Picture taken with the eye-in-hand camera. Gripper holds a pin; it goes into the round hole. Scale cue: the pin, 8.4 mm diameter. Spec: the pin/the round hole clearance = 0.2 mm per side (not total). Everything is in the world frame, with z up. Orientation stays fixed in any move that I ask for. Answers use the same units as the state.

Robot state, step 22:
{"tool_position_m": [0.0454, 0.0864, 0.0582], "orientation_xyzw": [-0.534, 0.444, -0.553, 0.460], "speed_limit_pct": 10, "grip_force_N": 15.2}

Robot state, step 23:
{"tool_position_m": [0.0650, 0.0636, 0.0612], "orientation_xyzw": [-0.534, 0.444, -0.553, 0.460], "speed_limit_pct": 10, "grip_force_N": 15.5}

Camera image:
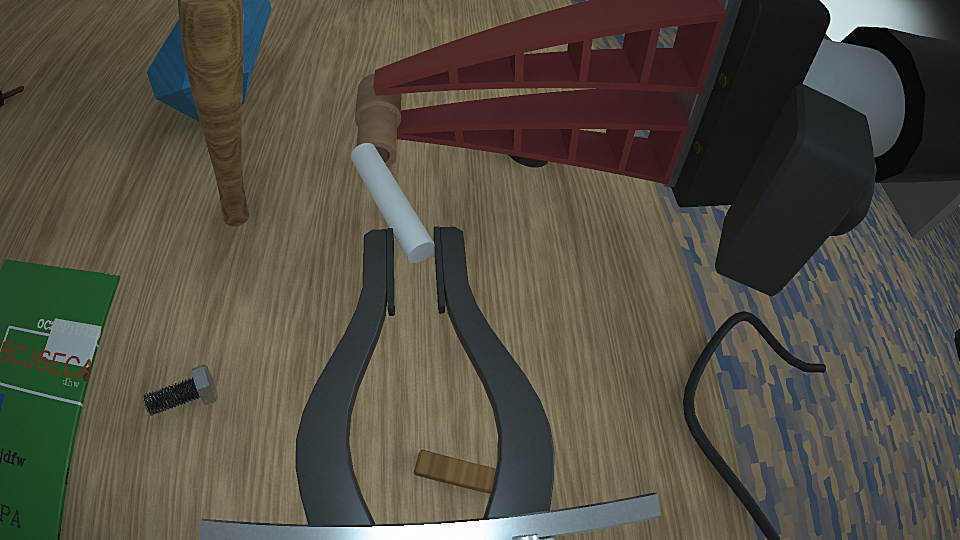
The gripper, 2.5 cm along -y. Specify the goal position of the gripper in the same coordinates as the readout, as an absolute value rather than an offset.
[0.0650, 0.0386, 0.0612]
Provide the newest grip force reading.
15.5 N
